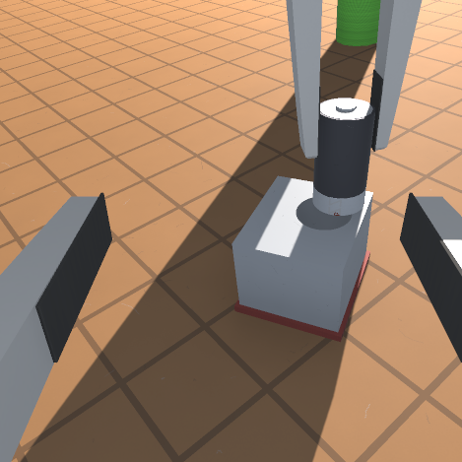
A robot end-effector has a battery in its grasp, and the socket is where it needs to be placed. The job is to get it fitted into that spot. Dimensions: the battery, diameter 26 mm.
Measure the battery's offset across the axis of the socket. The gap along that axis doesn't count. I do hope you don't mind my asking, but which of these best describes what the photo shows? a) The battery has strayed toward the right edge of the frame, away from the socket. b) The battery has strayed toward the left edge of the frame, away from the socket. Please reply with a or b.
a

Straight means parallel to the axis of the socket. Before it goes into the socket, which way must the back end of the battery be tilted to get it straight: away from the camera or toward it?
The back end must be tilted 3.1° toward the camera.

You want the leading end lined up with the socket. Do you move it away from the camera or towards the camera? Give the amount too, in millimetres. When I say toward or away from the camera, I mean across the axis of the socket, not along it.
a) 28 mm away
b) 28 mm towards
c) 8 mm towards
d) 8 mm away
c

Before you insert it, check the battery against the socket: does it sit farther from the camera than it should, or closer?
Farther
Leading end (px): (338, 201)
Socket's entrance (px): (323, 212)
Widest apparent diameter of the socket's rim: 56 px
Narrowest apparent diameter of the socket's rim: 34 px
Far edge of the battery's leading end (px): (338, 188)
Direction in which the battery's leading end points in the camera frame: [0.05, 0.80, 0.60]
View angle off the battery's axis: 56.9°

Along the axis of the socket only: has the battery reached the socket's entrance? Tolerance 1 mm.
Yes
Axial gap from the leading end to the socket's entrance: 1 mm
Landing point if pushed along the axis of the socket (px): (338, 203)
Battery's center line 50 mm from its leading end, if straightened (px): (343, 110)
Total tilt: 3.3°
